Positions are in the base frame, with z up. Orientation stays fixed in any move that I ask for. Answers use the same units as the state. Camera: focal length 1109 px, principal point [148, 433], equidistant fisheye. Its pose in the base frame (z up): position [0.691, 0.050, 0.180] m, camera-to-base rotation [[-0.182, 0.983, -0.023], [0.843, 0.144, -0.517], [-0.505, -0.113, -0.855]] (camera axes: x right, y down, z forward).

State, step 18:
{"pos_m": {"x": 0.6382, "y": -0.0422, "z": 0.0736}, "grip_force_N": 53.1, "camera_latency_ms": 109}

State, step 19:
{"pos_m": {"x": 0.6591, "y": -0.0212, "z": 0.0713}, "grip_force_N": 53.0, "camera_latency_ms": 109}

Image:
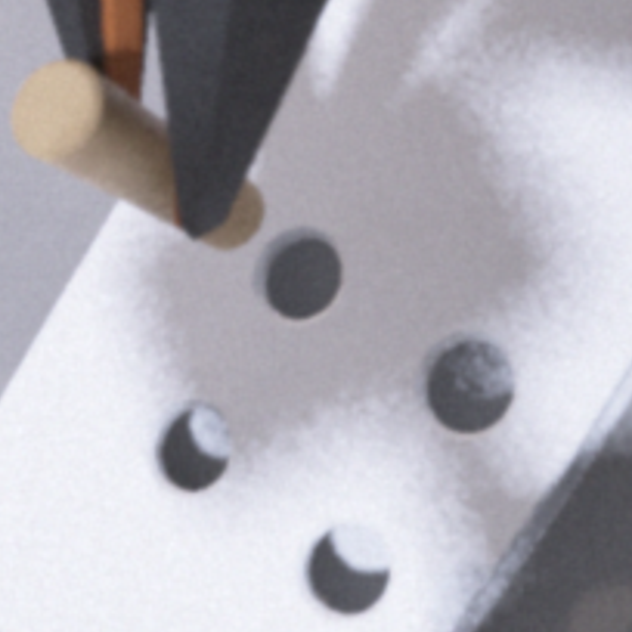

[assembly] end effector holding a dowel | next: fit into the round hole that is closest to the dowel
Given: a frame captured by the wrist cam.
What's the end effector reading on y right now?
-0.0212
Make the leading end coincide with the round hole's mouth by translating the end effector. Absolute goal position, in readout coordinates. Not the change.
{"x": 0.6621, "y": -0.0202, "z": 0.0484}
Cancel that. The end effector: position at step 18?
{"x": 0.6382, "y": -0.0422, "z": 0.0736}
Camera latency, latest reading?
109 ms
